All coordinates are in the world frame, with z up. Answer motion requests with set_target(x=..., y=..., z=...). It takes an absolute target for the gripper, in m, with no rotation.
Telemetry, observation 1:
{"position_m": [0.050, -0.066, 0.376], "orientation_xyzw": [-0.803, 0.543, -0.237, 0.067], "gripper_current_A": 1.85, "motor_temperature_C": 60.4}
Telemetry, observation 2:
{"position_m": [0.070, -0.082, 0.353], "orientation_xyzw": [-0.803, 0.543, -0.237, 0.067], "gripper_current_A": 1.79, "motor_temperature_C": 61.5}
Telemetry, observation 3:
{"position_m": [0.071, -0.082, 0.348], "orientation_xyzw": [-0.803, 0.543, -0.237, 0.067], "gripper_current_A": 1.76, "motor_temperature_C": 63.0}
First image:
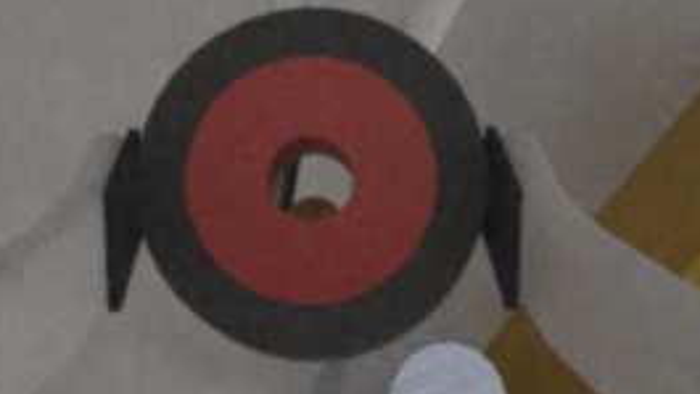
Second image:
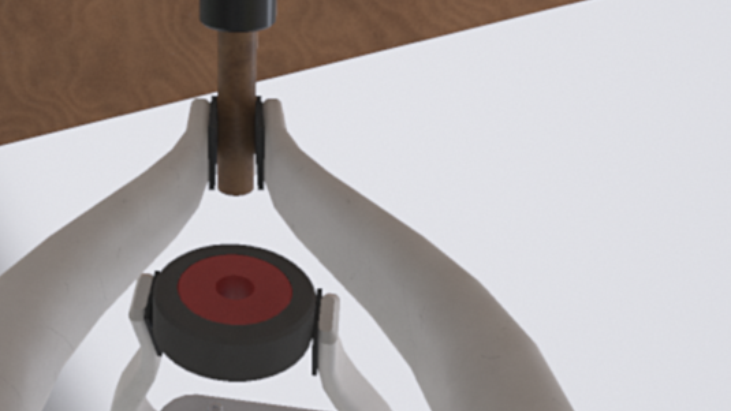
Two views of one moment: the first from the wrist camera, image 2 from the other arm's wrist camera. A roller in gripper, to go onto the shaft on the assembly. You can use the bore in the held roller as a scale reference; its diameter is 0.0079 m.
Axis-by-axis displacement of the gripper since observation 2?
[0.001, 0.000, -0.005]
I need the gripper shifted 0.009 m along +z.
set_target(x=0.071, y=-0.082, z=0.357)
